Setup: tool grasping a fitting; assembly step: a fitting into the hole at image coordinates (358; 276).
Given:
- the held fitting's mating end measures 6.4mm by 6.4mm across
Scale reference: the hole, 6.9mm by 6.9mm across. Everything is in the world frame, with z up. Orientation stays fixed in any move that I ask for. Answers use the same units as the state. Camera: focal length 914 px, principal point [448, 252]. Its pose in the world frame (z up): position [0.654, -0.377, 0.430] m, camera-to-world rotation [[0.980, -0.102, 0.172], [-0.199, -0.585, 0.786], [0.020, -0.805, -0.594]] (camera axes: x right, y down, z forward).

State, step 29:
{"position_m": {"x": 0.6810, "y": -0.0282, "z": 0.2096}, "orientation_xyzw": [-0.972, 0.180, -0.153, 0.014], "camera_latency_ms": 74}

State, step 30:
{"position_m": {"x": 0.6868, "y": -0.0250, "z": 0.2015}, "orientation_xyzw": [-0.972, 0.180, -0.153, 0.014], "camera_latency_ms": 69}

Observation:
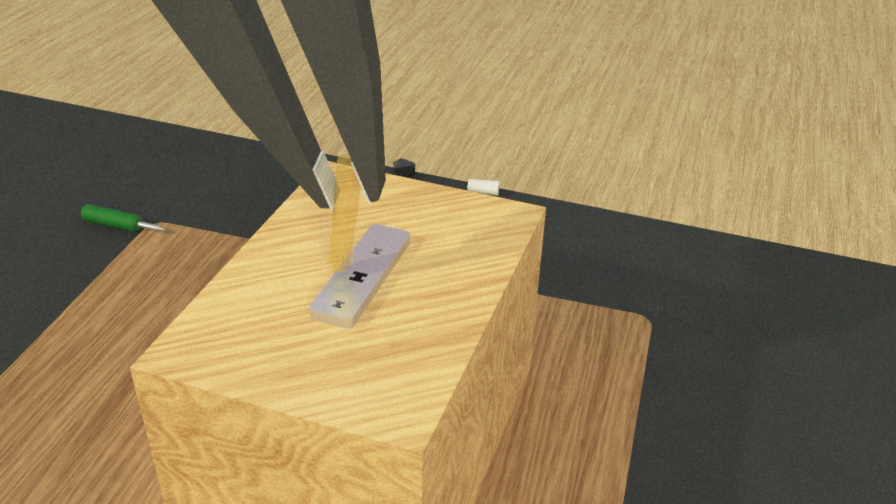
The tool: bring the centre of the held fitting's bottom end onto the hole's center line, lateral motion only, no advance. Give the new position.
{"x": 0.6952, "y": -0.0297, "z": 0.2015}
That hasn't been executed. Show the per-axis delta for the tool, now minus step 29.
{"x": 0.0058, "y": 0.0032, "z": -0.0081}
